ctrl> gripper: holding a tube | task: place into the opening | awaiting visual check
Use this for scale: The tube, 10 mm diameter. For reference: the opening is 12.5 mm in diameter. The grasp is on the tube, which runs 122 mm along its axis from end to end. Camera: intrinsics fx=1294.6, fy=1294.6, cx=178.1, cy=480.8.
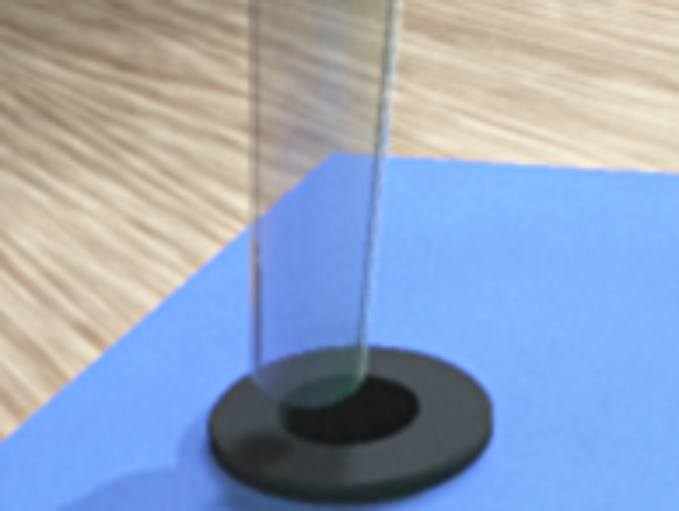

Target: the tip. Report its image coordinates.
(306, 363)
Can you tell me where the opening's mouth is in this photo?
(347, 408)
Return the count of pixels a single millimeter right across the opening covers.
11.6
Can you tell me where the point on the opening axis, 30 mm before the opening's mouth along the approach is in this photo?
(328, 61)
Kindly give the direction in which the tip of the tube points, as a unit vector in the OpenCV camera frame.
[0.04, 0.62, 0.78]
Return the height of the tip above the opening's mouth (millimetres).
4
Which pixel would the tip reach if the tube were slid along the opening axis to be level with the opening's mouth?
(310, 408)
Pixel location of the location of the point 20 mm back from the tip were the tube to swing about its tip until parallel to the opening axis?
(290, 136)
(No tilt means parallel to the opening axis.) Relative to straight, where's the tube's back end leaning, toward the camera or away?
It's leaning toward the camera.
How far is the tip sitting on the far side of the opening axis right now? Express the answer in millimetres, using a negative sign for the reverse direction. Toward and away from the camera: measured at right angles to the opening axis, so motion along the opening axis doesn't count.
0
